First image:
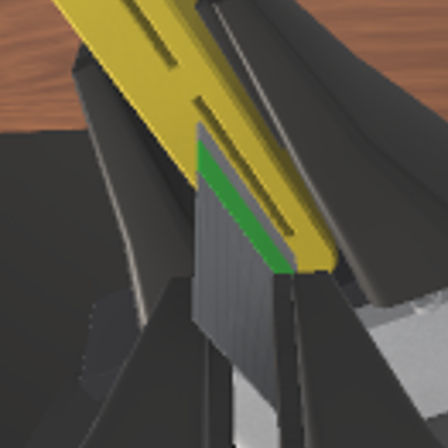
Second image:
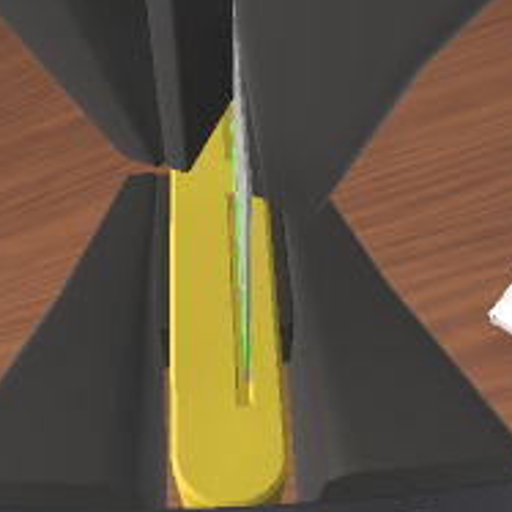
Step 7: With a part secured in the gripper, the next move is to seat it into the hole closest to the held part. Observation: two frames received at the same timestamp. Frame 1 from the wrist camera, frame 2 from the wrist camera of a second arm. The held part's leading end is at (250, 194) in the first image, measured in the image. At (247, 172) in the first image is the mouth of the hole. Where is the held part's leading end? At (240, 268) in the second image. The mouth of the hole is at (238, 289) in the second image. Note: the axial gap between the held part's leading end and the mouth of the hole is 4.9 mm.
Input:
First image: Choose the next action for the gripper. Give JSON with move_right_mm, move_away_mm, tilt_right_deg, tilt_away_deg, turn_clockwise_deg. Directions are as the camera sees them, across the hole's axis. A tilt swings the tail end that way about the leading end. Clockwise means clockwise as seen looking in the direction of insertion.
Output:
{"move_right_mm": -0.2, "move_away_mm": 0.1, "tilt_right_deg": 0, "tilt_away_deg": 0, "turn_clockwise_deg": 0}
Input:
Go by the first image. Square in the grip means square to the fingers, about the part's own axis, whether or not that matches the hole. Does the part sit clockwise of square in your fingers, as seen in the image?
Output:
No
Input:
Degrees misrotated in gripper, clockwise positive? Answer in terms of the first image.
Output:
-26°
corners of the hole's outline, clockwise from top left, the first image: (192, 100), (200, 96), (296, 235), (288, 238)
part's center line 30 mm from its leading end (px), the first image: (256, 364)
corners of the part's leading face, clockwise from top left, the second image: (233, 175), (237, 175), (249, 377), (244, 377)
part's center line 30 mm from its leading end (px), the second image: (238, 82)
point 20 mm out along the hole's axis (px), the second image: (238, 189)
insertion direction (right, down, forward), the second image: [0.01, 0.61, 0.79]
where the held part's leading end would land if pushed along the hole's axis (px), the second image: (240, 289)
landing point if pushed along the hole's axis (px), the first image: (249, 171)
